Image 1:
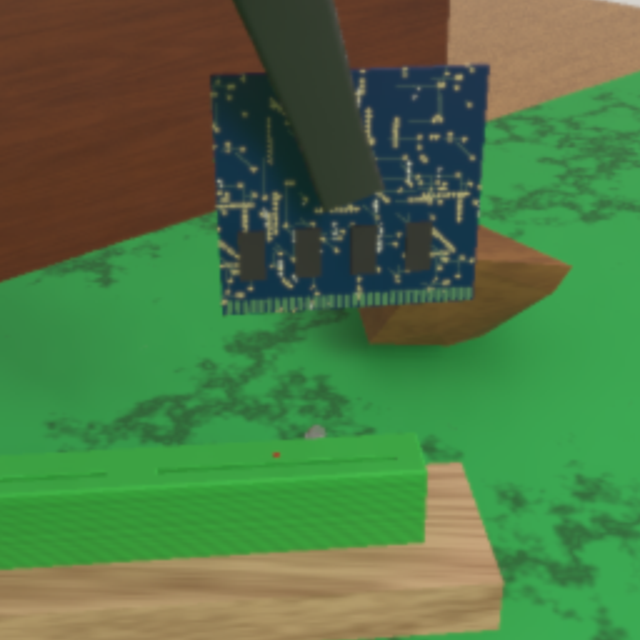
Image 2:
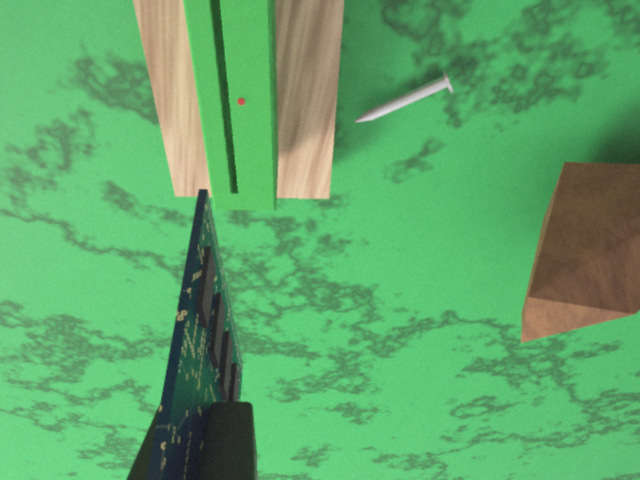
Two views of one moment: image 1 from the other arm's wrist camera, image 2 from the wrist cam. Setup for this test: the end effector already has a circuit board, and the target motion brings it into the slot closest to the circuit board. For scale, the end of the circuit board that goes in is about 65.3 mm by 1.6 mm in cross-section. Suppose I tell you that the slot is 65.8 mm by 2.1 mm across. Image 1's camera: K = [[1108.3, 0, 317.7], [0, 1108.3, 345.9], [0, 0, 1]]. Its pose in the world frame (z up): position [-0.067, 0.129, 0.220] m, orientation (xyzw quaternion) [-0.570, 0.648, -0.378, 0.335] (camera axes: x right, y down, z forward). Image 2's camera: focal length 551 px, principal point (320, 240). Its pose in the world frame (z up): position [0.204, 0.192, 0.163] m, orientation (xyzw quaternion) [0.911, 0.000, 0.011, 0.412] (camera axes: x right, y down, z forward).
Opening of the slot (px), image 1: (277, 463)
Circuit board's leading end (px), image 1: (348, 306)
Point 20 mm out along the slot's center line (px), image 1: (275, 402)
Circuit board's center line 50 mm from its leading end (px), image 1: (351, 118)
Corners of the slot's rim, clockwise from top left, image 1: (159, 468), (392, 455), (393, 459), (159, 472)
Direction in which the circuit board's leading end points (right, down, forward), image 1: [0.00, 0.87, 0.49]
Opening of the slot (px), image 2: (225, 100)
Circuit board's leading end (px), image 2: (225, 292)
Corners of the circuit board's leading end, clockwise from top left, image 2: (199, 192), (208, 192), (242, 361), (236, 361)
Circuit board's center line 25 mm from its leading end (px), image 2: (213, 395)
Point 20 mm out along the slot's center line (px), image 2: (217, 150)
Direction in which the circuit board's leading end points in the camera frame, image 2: [-0.02, -0.75, 0.66]
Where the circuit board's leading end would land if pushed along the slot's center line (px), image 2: (240, 159)
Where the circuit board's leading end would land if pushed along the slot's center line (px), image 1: (347, 454)

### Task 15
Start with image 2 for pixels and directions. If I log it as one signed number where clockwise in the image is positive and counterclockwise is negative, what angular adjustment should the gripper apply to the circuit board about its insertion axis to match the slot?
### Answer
2°

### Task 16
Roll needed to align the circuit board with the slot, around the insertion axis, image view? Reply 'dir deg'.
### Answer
cw 2

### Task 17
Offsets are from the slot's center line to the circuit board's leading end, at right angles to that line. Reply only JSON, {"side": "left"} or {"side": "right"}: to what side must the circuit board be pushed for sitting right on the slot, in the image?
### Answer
{"side": "left"}

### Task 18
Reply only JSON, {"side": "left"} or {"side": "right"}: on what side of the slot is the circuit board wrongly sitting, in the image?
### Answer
{"side": "right"}

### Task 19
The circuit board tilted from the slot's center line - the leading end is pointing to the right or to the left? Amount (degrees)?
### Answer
0 deg

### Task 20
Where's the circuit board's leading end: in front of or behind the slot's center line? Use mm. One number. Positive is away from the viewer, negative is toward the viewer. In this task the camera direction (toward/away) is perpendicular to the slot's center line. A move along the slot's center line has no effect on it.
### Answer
19

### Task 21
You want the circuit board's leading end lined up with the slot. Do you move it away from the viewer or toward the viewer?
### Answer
Toward

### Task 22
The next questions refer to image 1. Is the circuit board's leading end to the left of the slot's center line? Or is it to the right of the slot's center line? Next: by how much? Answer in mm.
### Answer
Right, 19 mm
